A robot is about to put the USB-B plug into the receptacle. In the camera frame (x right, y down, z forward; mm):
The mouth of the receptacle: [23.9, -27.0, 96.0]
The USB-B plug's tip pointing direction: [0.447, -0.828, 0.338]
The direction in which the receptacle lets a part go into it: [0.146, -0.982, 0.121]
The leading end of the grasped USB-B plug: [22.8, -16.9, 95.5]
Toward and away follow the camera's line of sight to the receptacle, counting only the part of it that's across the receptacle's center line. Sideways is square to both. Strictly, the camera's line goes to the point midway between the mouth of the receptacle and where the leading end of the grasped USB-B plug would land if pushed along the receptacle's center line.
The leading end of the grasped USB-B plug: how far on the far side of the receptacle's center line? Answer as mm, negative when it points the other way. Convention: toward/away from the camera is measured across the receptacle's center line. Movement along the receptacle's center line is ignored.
0.8

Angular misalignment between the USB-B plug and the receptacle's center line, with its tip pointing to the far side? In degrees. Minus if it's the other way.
18

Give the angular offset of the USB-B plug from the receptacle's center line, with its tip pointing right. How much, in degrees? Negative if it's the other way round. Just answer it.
15

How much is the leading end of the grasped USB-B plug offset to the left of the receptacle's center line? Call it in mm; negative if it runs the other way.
-0.3
